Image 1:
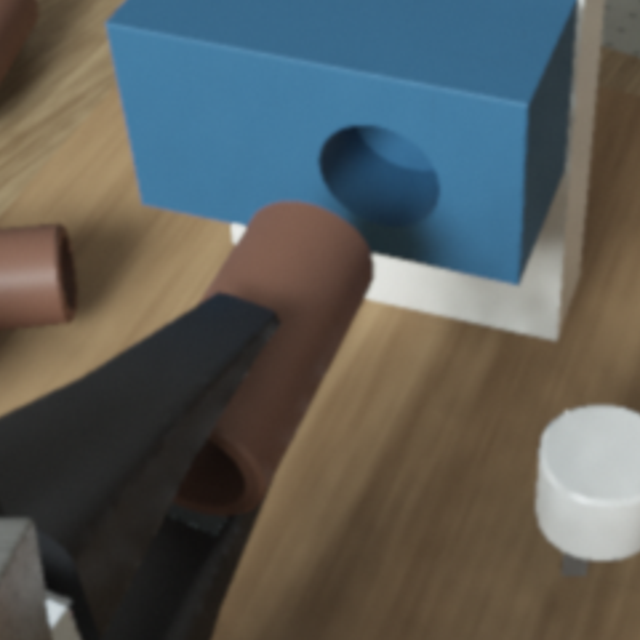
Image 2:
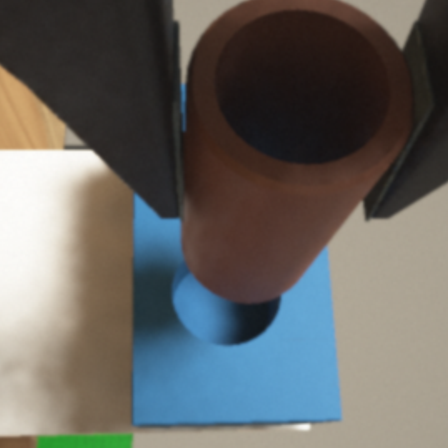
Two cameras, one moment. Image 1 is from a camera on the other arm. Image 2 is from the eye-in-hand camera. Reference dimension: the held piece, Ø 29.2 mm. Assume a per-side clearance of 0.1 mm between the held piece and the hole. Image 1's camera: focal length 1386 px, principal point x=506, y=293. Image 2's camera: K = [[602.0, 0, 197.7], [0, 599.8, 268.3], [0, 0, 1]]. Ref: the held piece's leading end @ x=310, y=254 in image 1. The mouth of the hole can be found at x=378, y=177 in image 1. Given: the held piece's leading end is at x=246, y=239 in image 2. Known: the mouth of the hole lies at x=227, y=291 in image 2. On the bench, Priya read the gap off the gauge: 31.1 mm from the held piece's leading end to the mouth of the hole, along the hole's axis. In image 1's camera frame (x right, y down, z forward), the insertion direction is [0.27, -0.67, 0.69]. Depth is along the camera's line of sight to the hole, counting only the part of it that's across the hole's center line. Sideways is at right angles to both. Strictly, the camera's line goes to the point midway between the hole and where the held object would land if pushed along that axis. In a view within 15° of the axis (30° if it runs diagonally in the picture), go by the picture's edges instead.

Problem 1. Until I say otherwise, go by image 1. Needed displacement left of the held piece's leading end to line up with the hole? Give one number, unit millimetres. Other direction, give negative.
-5
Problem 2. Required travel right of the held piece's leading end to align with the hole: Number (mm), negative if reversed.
5
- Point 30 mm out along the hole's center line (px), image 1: x=332, y=262
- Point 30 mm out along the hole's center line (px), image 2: x=238, y=259
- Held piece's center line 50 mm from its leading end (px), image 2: x=287, y=125
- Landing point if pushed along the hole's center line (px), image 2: x=233, y=275
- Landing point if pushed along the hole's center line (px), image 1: x=360, y=166
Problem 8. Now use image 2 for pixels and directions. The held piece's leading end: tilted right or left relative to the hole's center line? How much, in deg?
0.0°
